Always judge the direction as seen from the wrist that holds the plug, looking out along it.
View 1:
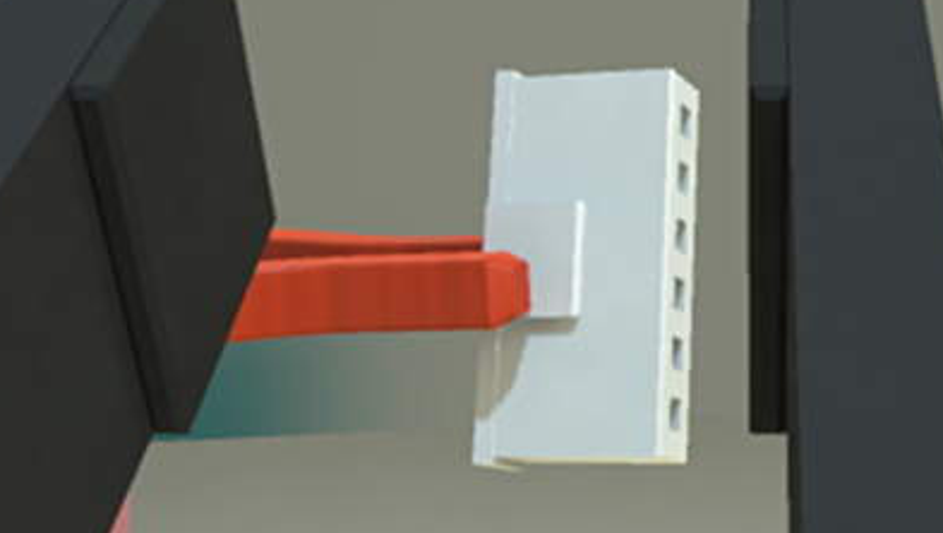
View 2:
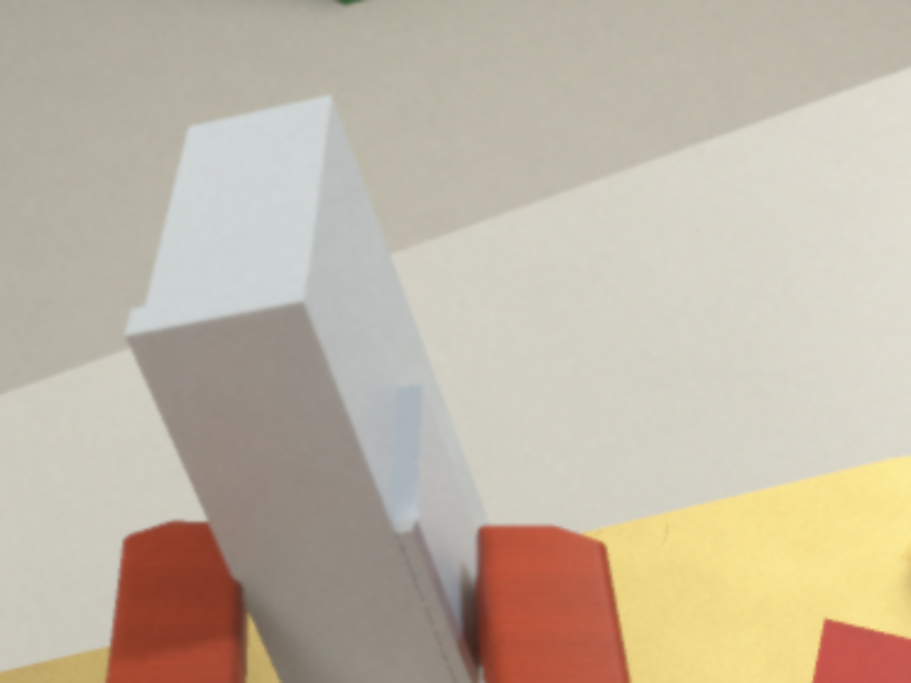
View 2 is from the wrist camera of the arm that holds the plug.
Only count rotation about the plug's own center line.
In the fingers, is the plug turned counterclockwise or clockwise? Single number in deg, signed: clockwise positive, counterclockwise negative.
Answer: -16.9
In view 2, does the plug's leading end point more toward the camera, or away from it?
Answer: away
